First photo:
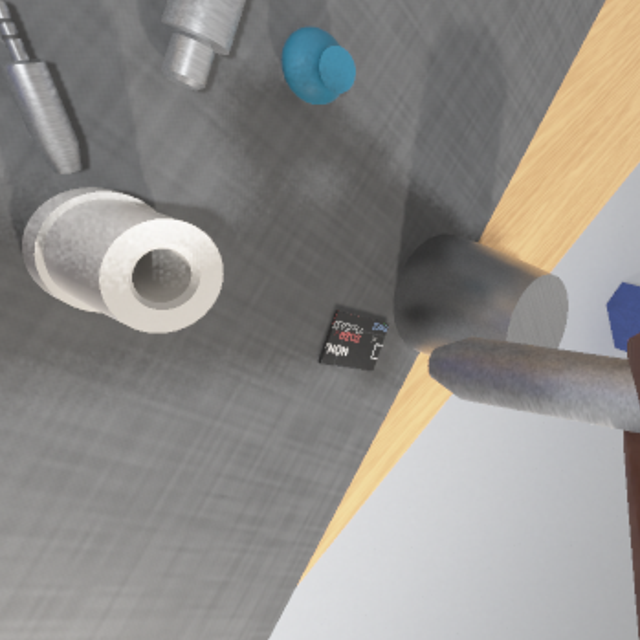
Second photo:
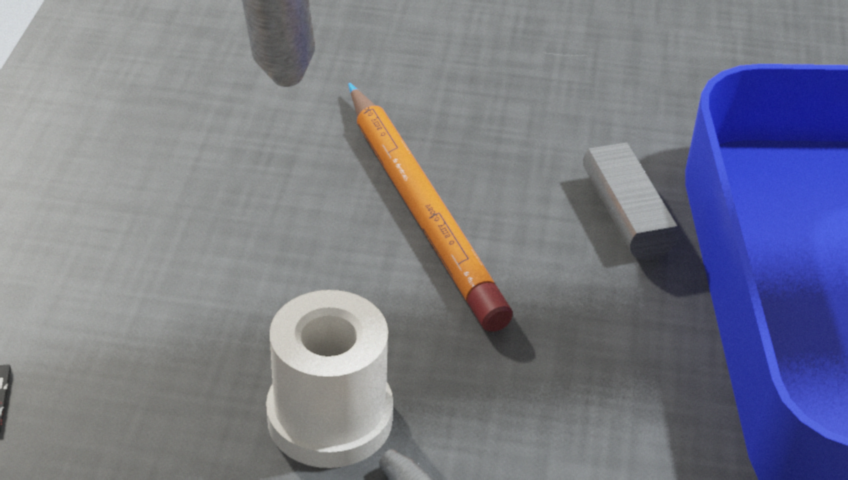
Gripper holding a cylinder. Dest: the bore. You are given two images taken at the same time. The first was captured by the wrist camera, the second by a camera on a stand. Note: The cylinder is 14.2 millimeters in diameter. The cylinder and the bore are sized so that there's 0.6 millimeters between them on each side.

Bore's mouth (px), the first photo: (166, 277)
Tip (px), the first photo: (437, 363)
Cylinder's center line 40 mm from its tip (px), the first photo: (603, 390)
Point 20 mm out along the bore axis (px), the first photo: (209, 295)
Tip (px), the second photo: (287, 75)
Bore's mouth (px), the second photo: (328, 331)
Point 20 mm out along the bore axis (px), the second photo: (328, 279)
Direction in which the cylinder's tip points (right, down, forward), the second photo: [0.04, 0.60, 0.80]
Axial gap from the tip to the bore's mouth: 90 mm
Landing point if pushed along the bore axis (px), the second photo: (297, 344)
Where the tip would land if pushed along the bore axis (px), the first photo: (201, 270)

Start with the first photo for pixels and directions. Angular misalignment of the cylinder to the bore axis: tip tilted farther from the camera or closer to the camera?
Closer

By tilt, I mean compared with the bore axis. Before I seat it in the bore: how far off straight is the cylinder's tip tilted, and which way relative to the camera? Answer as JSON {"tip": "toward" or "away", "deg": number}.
{"tip": "toward", "deg": 4}

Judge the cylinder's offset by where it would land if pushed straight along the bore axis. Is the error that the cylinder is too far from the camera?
Yes

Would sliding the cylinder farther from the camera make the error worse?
Yes

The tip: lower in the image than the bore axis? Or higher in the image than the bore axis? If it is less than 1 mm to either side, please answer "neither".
Higher

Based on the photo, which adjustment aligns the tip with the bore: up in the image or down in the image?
Down
